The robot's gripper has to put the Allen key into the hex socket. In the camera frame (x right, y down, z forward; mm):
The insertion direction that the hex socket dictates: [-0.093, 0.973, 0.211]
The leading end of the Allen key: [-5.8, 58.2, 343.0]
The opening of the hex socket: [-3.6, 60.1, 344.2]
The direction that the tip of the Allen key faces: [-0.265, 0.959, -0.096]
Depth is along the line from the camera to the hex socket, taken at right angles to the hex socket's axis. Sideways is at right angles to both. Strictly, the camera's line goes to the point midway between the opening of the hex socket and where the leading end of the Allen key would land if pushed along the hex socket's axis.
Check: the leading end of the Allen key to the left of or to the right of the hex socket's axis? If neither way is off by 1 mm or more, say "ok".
Left
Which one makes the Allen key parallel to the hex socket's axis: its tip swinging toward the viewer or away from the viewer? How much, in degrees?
17.8° away
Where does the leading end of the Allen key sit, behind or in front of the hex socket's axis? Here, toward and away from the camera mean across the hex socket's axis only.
In front
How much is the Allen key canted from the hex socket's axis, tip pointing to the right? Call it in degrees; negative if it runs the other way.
-9.9
